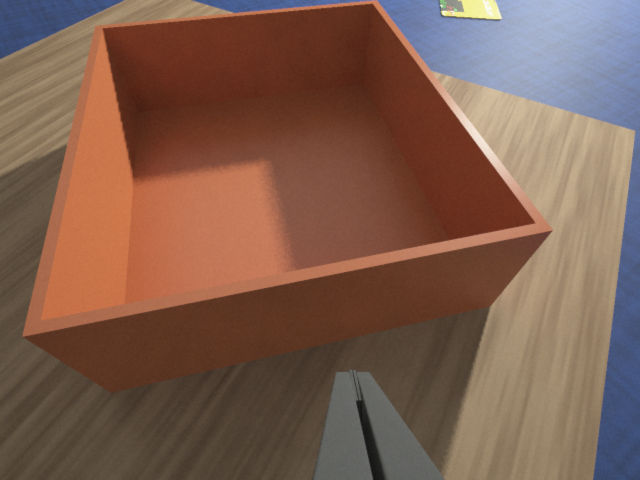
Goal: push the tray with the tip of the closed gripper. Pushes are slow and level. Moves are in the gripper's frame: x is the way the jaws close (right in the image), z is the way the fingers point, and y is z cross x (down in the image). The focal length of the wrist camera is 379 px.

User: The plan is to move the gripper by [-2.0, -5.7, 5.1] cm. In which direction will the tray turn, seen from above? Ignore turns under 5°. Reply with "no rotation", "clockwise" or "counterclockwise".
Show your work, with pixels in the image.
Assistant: The push goes from [351, 384] to [291, 183].
In the image, it goes mostly up.
The center of mass is at [275, 166]. Projected to the push's height, it's at [269, 116].
The push's line passes through the center of mass.
Pushing up, through the center of mass, slides it with almost no turn.
Answer: no rotation

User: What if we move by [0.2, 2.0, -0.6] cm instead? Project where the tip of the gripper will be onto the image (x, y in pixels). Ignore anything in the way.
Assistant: [360, 467]

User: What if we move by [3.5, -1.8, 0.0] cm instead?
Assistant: [481, 321]

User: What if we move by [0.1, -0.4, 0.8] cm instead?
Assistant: [353, 356]

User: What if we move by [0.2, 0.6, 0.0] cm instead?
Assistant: [360, 406]

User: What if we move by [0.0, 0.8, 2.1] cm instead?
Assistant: [345, 376]

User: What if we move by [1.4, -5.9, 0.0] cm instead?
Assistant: [409, 165]
